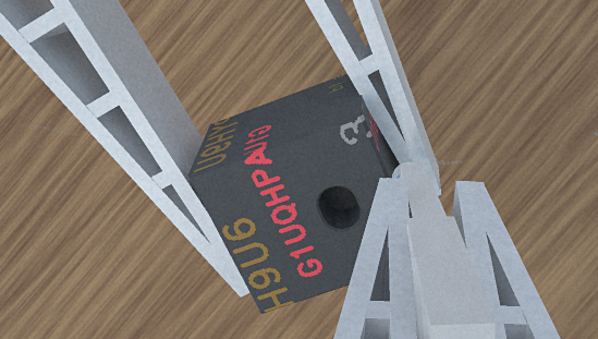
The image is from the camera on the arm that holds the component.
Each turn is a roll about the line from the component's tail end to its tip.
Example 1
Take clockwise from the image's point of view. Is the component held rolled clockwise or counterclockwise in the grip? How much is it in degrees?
Counterclockwise, 4 deg
